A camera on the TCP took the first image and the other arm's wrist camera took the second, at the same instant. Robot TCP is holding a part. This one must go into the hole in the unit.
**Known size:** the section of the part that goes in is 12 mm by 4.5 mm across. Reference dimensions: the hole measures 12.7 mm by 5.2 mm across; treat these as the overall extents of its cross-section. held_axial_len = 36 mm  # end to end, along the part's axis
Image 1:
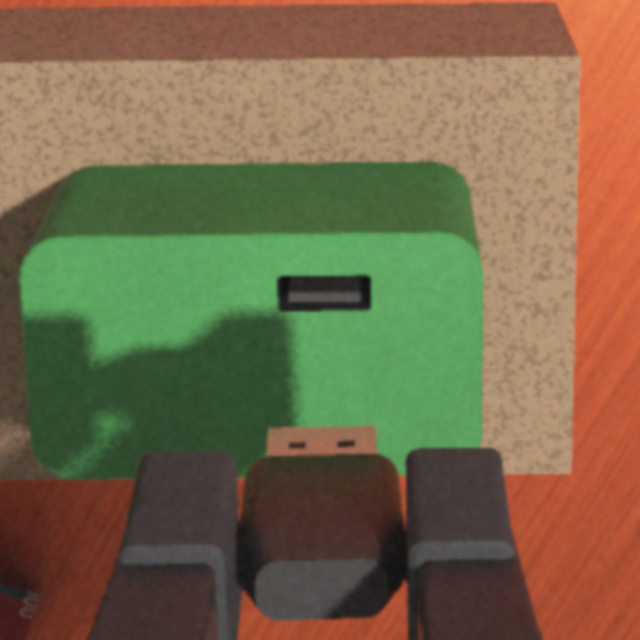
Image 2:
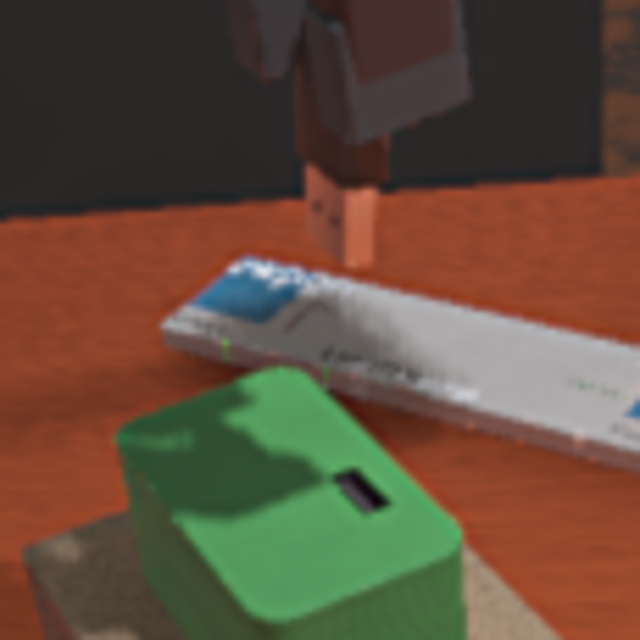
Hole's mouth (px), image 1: (324, 293)
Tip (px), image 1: (322, 445)
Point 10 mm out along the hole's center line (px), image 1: (322, 324)
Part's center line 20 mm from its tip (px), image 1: (322, 518)
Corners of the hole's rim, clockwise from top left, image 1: (276, 275), (371, 274), (371, 310), (277, 311)
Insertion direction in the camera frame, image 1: [0.00, -0.26, 0.97]
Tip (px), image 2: (338, 248)
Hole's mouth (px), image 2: (360, 490)
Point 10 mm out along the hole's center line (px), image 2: (354, 438)
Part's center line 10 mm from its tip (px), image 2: (340, 181)
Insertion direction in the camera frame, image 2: [0.09, 0.77, 0.64]
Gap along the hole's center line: 42.9 mm
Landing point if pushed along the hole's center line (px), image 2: (364, 492)
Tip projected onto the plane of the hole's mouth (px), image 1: (330, 291)
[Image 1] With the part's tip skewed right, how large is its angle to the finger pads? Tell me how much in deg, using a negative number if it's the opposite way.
-1
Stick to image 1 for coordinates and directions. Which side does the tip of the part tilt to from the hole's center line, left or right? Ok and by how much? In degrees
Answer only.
1° left
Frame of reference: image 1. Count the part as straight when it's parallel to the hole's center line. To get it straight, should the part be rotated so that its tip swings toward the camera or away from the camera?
Toward the camera
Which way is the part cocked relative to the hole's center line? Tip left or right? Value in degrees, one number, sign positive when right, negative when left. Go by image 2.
-7
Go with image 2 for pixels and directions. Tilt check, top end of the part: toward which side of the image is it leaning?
Right
